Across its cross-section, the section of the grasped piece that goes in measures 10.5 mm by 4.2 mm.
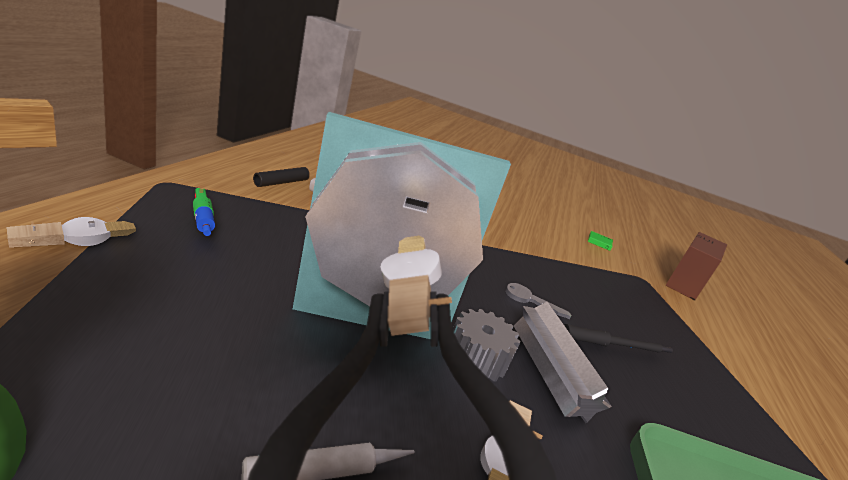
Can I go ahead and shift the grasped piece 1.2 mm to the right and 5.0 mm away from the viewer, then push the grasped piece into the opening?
No. That move goes the wrong way. Roll the grasped piece 24.5° clockwise, as seen from its tail end. Move the grasped piece 1.2 mm to the right and 5.0 mm toward the viewer. Then guide it straight in.
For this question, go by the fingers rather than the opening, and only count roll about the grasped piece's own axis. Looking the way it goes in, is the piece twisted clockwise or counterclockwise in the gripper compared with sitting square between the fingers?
It's twisted counterclockwise in the gripper.
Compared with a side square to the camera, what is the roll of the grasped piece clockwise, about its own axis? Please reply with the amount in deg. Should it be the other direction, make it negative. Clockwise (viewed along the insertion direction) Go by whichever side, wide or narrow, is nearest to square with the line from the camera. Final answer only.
-12.0
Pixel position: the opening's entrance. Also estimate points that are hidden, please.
(416, 204)
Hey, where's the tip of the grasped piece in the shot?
(412, 238)
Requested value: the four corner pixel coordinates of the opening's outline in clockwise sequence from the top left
(406, 197), (429, 203), (426, 212), (404, 206)
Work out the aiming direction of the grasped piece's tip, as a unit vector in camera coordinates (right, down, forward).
[0.00, -0.47, 0.88]
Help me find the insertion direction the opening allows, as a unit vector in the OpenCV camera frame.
[0.00, -0.47, 0.88]
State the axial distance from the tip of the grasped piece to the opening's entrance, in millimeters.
25.0
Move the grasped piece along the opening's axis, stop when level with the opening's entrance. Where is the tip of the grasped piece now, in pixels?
(413, 214)
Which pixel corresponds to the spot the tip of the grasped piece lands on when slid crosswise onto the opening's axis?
(416, 228)
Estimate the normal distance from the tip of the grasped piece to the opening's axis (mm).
5.2
